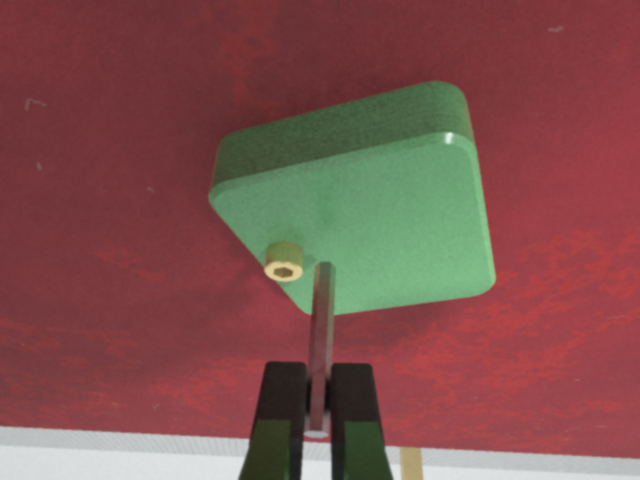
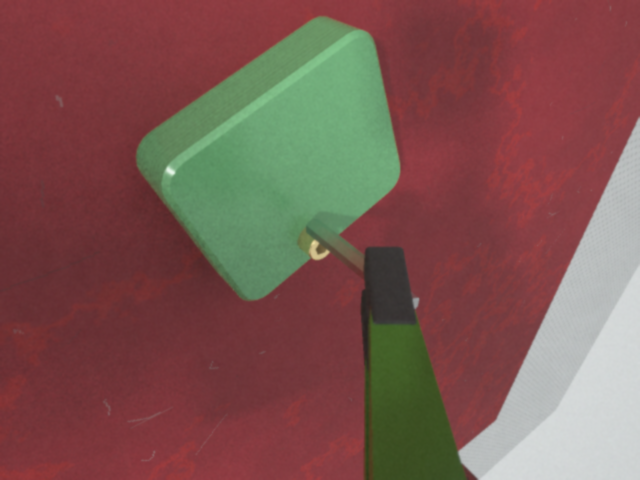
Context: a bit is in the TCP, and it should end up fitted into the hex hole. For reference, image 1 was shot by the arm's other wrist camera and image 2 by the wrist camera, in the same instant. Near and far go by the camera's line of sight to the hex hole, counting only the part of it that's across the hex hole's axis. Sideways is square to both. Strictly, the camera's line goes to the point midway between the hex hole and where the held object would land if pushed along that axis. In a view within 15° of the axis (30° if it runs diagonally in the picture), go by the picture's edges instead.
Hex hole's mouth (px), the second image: (322,247)
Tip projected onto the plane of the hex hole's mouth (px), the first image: (325,264)
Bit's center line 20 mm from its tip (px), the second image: (353,258)

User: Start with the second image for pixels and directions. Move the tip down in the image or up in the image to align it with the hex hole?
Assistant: Down
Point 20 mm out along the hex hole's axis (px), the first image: (278,340)

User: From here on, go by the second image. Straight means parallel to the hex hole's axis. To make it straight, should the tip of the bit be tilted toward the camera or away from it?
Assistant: The tip should be tilted 2° away from the camera.

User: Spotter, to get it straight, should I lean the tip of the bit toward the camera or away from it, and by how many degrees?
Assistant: Away from the camera, 2°
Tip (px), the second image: (311,225)
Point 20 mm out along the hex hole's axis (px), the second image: (361,279)
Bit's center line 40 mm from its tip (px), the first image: (316,418)

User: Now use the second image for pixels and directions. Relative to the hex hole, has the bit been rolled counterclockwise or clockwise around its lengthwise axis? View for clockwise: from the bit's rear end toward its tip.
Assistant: Clockwise

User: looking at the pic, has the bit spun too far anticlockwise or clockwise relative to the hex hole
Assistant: clockwise
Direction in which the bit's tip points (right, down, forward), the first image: [0.05, -0.84, 0.55]
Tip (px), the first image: (325,265)

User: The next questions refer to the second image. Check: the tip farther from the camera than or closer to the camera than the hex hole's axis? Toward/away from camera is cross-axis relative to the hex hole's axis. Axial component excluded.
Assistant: Closer

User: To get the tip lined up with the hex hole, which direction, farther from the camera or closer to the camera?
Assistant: Farther
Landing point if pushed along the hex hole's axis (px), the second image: (311,224)
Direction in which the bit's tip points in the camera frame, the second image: [-0.63, -0.51, 0.58]
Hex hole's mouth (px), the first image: (283,272)
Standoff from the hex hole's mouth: 0 mm

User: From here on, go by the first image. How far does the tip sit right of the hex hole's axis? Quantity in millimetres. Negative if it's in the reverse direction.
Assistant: 11

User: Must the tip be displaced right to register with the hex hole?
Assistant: No
